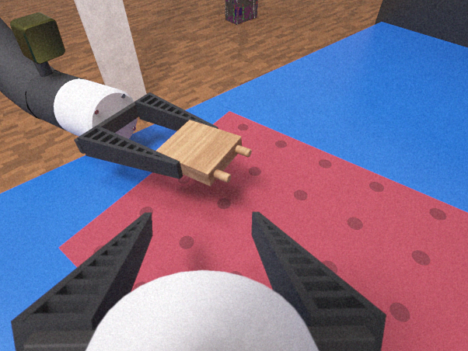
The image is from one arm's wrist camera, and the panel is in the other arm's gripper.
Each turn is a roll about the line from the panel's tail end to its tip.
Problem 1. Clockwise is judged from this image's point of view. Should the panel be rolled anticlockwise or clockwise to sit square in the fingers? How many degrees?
Clockwise, 4.5°
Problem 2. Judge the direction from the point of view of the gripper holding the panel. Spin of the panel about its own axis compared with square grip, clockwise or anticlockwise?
Clockwise
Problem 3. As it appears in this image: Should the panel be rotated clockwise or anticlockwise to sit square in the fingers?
Clockwise
